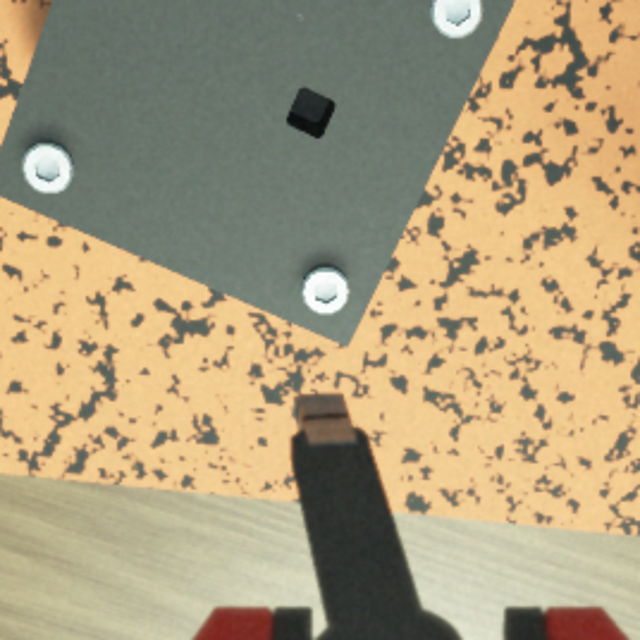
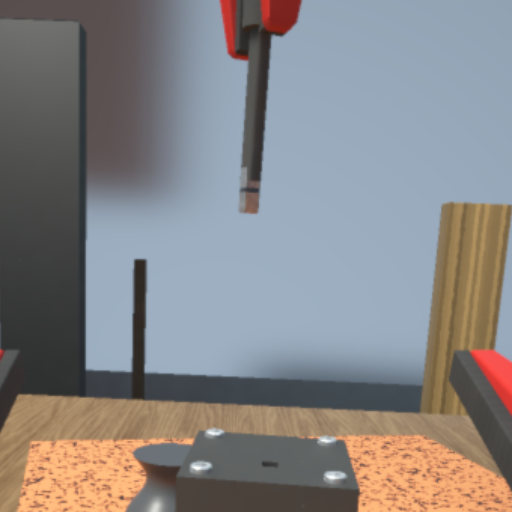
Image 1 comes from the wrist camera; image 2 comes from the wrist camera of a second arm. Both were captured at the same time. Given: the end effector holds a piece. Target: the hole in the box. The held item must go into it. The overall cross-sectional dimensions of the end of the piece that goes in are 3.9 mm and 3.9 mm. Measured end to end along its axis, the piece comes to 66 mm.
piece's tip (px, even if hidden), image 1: [319, 413]
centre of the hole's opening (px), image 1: [310, 113]
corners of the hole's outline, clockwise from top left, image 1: [300, 85], [337, 102], [320, 140], [284, 123]
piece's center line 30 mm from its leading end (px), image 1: [365, 584]
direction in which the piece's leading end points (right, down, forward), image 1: [-0.12, -0.53, 0.84]
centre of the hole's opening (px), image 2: [270, 464]
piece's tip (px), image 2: [248, 213]
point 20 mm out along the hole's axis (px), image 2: [274, 390]
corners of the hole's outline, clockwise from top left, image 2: [262, 461], [278, 462], [278, 467], [261, 466]
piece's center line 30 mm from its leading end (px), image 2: [257, 78]
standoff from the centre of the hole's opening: 64 mm
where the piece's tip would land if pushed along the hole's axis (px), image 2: [235, 465]
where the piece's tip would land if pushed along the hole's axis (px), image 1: [299, 197]
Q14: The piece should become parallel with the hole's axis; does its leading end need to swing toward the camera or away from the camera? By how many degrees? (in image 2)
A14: toward, 3.7°
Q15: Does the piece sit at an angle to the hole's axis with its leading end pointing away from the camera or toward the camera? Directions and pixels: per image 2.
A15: away
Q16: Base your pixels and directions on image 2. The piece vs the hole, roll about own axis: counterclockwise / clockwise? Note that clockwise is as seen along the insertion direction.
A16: counterclockwise
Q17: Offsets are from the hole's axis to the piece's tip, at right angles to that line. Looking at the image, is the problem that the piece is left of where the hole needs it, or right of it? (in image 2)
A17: It's left of it.
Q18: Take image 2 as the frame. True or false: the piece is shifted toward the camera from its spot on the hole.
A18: True
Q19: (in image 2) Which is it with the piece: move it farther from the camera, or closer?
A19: Move it farther from the camera, 2 mm.
